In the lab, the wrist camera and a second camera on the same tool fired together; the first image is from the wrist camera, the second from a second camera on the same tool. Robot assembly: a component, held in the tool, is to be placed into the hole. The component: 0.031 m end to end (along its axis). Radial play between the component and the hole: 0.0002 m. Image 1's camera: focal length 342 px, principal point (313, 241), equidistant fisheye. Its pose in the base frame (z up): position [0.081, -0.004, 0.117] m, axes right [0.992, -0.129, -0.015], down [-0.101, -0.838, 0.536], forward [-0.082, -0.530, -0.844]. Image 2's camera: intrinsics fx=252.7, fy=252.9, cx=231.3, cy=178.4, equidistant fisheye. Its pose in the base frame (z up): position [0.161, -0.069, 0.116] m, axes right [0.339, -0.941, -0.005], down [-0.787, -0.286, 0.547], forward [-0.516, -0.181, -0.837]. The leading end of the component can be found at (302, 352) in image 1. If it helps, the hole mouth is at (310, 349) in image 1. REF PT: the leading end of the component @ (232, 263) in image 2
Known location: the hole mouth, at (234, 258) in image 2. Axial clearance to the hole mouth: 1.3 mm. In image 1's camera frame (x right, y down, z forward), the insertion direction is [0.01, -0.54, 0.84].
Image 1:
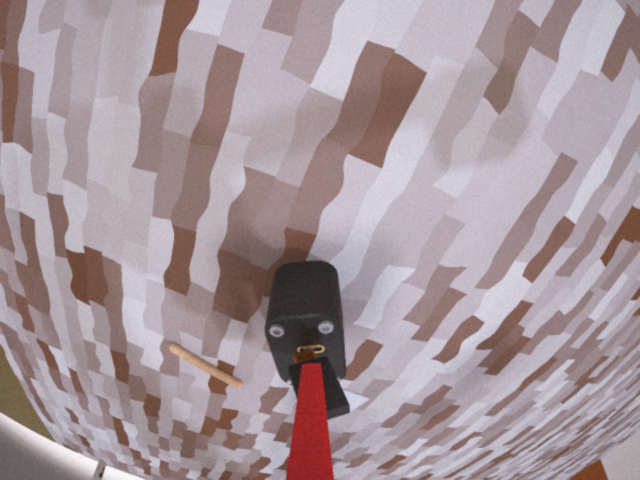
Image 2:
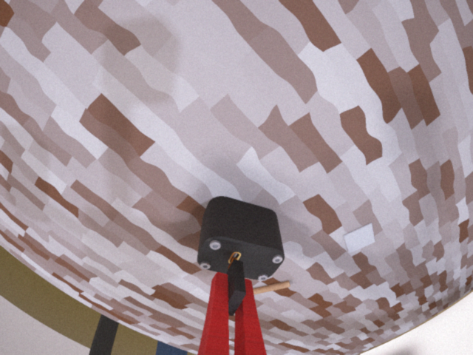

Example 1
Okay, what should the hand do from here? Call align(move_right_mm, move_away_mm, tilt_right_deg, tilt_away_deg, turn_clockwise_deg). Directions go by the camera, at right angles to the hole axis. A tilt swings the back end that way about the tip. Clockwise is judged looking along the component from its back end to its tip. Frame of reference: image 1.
align(3.0, -0.4, -17, 8, -3)

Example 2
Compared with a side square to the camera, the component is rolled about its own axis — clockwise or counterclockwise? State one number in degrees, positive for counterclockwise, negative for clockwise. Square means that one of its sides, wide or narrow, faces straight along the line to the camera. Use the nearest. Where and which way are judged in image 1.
-8
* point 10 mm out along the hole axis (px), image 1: (310, 370)
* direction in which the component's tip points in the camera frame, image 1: [-0.28, -0.41, 0.87]
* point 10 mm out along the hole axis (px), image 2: (234, 273)
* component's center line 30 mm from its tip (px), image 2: (233, 302)
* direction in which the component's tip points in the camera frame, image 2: [-0.02, -0.26, 0.97]
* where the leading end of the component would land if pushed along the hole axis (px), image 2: (232, 261)
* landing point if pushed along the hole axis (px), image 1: (303, 349)
